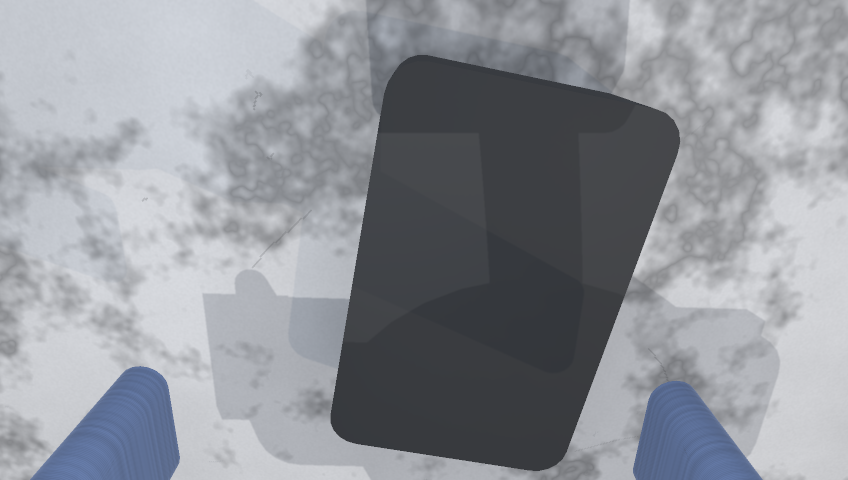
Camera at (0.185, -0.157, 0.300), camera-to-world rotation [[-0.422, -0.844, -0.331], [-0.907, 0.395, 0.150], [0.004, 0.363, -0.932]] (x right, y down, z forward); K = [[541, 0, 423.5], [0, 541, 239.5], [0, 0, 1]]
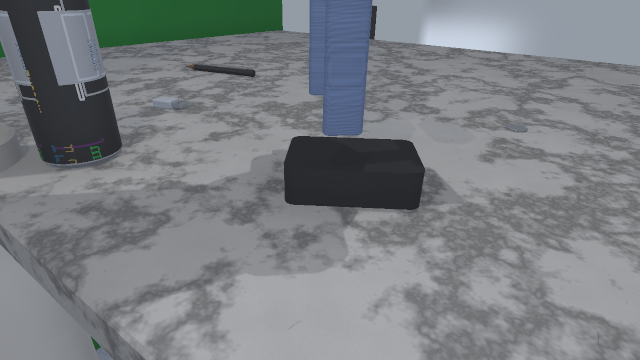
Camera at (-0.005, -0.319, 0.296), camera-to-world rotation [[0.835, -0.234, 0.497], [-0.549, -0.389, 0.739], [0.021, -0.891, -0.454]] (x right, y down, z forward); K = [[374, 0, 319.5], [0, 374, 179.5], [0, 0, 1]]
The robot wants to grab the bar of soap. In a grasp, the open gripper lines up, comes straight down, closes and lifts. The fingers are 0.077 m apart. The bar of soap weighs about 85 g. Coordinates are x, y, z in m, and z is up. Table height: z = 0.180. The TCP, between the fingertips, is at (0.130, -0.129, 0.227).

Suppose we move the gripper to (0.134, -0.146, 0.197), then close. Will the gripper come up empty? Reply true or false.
false
